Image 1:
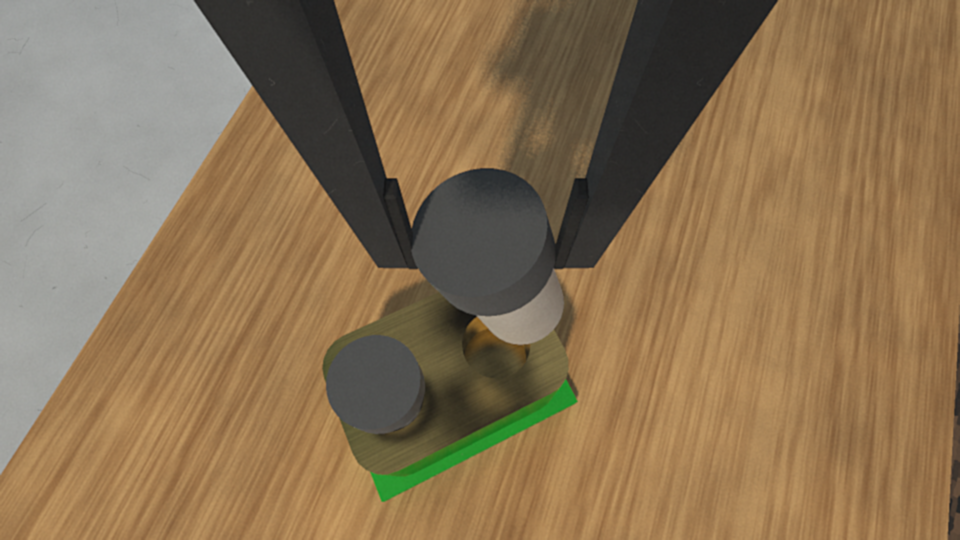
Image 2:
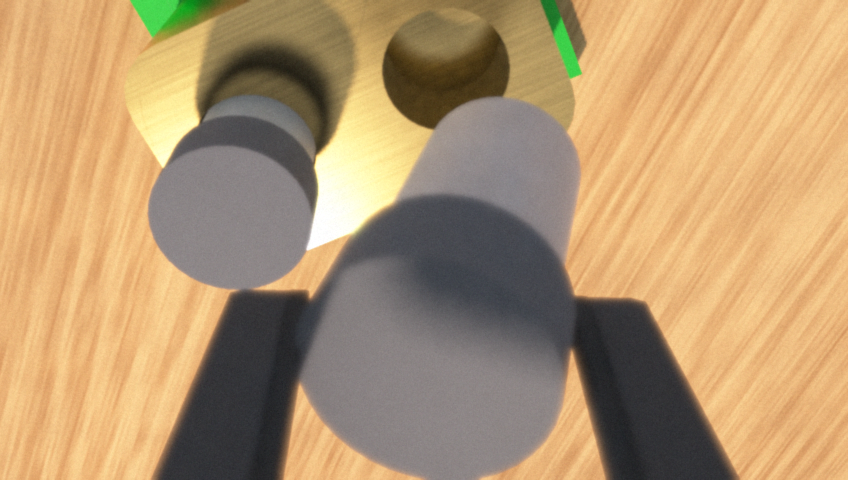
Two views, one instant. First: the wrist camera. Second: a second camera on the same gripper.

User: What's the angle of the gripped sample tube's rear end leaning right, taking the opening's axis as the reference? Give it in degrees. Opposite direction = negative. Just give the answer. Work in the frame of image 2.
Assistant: -13.6
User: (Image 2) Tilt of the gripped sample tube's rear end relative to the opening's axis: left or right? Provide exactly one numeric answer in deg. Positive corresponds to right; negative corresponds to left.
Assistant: -13.6
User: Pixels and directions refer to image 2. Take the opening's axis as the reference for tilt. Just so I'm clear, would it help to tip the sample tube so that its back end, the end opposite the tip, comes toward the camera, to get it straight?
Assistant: No
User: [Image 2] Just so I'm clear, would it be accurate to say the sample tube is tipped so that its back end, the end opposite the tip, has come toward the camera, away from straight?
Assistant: Yes
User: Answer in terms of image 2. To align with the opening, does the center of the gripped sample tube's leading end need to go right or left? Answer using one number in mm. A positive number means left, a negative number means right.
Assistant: 6.9
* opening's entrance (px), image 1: (496, 344)
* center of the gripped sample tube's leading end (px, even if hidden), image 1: (522, 304)
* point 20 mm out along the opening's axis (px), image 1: (497, 329)
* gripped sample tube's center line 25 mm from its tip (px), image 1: (504, 275)
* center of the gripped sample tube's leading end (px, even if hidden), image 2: (502, 169)
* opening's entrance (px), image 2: (446, 71)
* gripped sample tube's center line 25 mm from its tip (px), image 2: (473, 248)
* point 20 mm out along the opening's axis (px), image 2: (450, 108)
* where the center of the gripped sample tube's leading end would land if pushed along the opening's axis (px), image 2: (481, 70)
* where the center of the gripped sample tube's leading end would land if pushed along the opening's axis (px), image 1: (514, 342)
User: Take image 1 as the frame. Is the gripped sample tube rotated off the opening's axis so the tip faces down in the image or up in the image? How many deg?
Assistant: 0.4 deg up
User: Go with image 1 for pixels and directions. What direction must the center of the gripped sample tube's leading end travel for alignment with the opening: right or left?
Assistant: left
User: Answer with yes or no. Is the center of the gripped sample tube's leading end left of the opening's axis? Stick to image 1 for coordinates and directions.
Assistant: no
